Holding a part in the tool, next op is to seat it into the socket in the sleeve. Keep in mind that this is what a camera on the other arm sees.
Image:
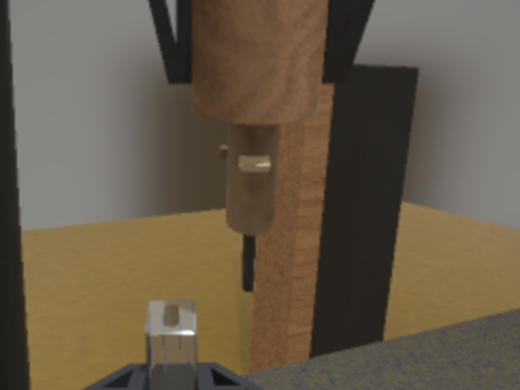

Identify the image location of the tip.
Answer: x=247, y=279
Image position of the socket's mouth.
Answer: x=171, y=315
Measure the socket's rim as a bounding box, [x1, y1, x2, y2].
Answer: [162, 304, 179, 326]
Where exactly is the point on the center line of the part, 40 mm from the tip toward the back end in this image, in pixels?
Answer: x=257, y=57
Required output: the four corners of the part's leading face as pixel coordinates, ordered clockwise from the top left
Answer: x=241, y=268, x=252, y=268, x=253, y=291, x=242, y=291
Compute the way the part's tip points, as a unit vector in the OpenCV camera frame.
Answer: [0.00, 0.86, 0.50]
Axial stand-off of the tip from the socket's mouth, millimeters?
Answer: 4.6 mm
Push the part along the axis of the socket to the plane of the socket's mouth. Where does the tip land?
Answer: x=247, y=302
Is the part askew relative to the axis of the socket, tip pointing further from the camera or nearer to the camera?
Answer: further
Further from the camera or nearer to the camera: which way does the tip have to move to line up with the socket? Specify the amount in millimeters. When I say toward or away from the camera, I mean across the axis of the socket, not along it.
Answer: nearer, 7.1 mm
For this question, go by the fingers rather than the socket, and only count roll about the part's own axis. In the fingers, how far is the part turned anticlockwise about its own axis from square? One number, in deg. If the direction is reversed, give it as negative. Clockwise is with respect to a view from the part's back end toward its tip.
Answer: -4
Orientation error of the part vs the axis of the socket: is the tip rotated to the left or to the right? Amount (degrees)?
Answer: left, 1°
